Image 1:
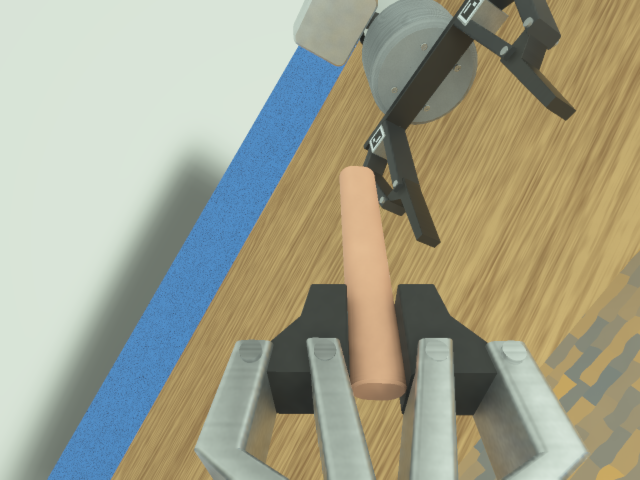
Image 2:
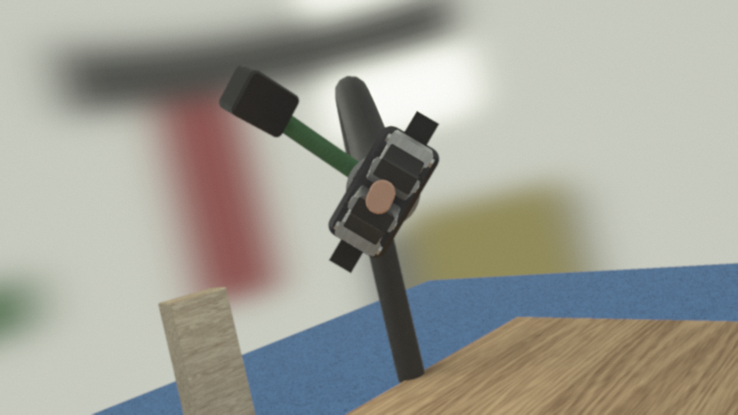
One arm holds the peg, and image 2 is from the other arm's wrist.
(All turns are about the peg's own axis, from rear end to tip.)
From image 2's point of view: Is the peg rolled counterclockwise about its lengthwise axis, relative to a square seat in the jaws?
Yes
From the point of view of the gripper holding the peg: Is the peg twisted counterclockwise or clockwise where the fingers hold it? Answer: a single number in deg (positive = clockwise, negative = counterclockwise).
6.6
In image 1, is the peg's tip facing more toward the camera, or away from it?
Away
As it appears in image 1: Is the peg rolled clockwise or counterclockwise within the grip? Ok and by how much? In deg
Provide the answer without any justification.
Clockwise, 6.6°
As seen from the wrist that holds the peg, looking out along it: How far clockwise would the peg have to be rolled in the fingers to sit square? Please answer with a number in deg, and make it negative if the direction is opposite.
-6.6
